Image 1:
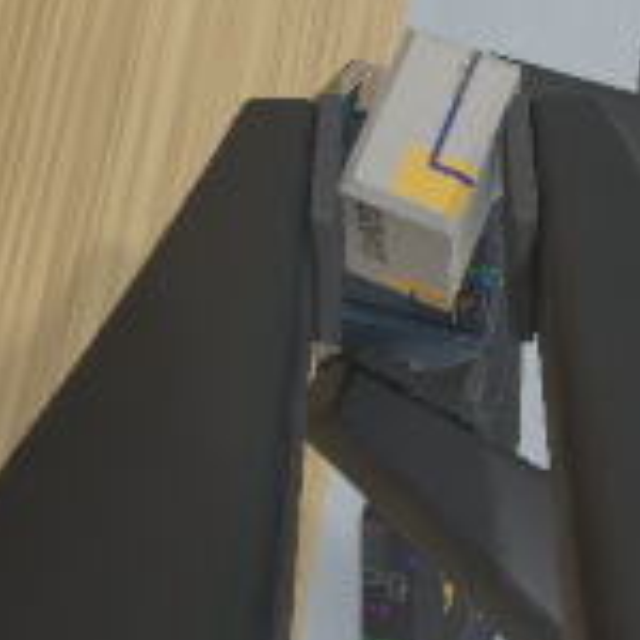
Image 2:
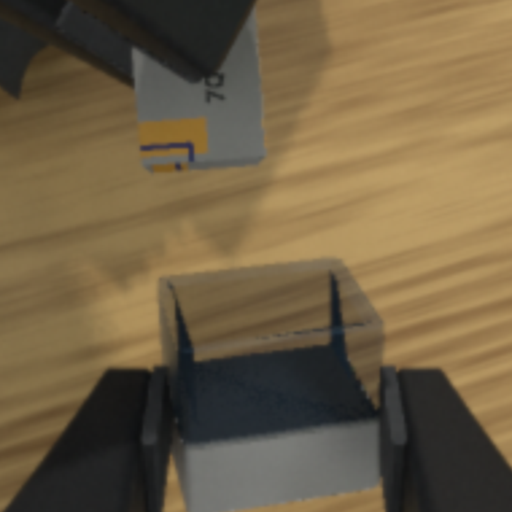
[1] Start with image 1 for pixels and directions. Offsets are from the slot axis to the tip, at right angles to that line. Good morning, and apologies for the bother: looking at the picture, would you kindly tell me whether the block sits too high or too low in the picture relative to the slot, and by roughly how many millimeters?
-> Too low, by 5.3 mm

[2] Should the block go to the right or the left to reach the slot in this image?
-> The right

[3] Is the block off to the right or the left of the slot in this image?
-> The left

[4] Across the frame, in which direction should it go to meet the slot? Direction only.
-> right

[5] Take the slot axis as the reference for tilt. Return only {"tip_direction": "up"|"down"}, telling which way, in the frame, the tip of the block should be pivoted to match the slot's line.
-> {"tip_direction": "up"}

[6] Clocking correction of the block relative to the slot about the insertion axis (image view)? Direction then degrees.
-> CCW 13 deg

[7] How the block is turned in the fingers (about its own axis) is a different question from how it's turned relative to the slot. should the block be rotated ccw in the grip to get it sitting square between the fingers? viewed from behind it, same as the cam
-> yes

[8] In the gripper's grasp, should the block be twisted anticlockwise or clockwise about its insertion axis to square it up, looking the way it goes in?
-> Anticlockwise

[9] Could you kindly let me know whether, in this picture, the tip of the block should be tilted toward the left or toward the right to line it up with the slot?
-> The tip should be tilted toward the left.

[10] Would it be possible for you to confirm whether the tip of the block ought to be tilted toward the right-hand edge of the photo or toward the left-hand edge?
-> It ought to be tilted toward the left-hand edge.

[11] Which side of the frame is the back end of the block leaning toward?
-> Left
